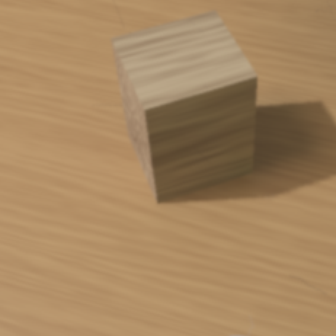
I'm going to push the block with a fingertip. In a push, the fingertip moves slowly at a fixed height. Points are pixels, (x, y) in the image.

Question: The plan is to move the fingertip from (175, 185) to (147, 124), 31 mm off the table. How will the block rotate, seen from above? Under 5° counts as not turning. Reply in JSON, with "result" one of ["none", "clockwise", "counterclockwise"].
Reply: {"result": "clockwise"}
